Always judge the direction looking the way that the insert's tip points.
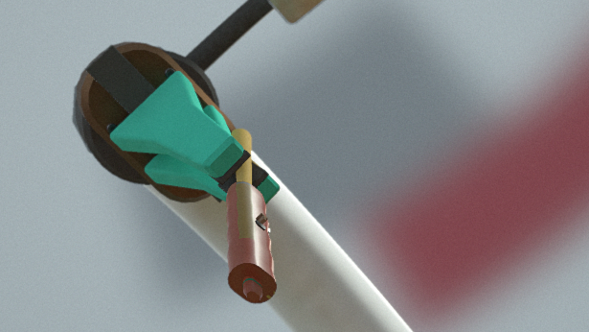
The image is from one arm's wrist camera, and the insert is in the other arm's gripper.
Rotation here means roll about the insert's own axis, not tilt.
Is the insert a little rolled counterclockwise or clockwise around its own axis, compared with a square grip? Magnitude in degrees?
clockwise, 6°
